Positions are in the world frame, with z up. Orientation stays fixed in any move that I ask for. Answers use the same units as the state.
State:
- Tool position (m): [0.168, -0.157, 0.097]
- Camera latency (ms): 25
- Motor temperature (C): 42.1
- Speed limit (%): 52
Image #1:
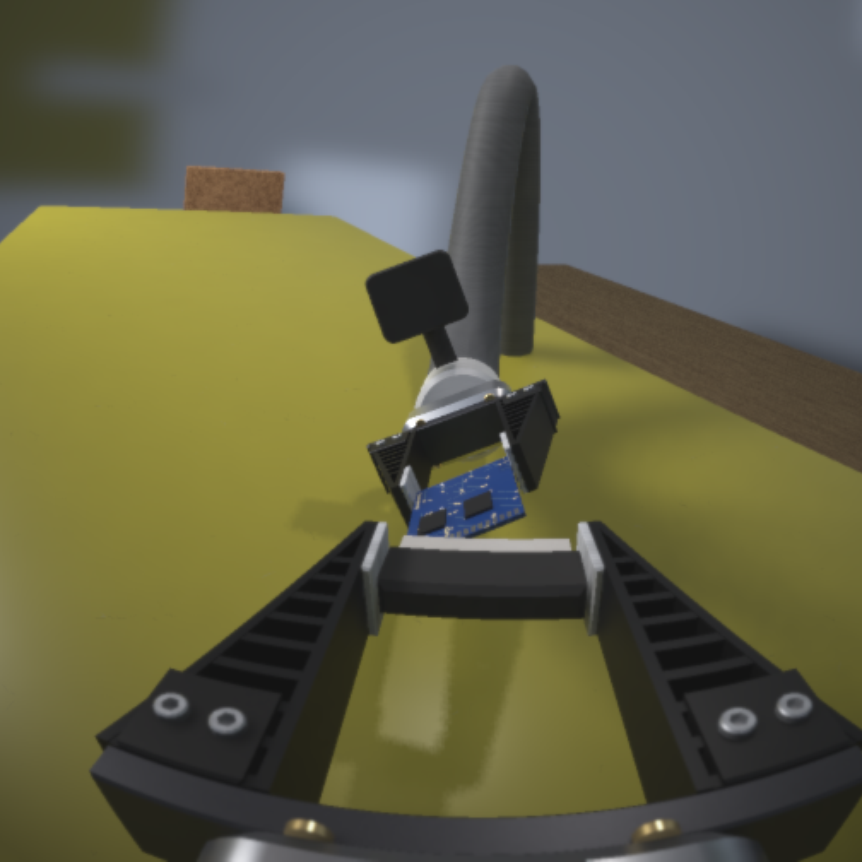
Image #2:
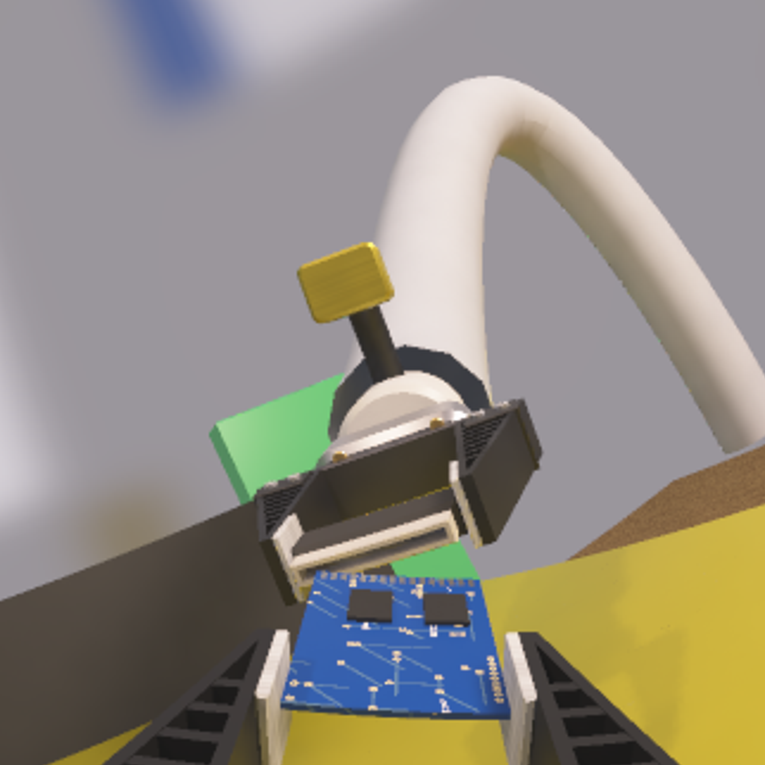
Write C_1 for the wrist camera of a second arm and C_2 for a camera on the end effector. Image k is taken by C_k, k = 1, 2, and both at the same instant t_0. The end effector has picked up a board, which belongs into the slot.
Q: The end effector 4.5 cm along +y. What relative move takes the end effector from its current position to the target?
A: [0.000, 0.045, 0.000]
